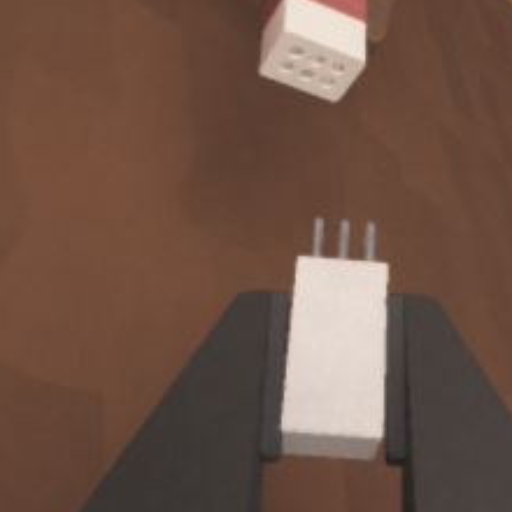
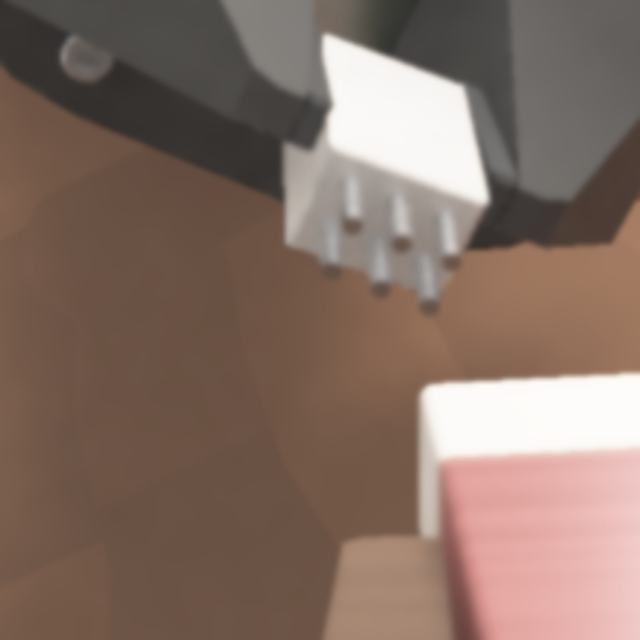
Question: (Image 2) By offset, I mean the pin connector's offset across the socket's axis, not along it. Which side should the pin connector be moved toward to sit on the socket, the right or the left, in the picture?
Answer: right
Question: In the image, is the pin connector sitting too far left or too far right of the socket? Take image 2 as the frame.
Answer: Left
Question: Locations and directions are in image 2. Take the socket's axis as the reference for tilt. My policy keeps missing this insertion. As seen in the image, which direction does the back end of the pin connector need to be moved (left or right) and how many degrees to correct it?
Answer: Left, 3 degrees
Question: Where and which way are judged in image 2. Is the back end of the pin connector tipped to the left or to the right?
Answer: right
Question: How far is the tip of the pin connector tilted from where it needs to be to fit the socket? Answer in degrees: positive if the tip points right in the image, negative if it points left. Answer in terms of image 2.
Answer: -3°
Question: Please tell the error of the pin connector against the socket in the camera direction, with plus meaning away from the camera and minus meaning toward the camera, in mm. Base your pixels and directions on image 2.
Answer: -1.9 mm
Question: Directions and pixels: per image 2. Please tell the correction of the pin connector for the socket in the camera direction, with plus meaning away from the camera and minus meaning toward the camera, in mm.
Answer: +1.9 mm
